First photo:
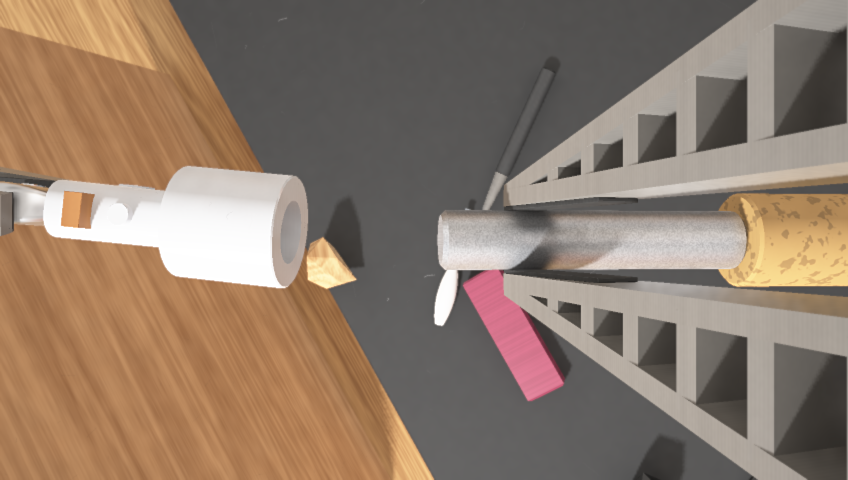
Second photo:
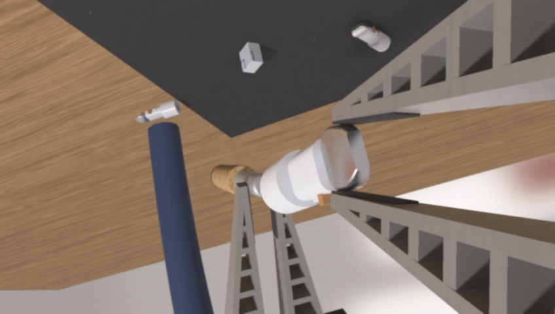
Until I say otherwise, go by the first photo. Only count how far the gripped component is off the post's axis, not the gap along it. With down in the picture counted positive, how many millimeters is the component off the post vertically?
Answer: -2 mm
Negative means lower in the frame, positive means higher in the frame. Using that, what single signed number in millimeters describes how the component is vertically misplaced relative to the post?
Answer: +2 mm
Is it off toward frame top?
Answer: Yes
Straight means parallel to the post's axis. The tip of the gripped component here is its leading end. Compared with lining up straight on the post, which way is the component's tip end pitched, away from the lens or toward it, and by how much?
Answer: Toward the lens, 12°
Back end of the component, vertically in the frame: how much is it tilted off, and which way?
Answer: 6°, up
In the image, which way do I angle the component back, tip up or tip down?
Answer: Tip up
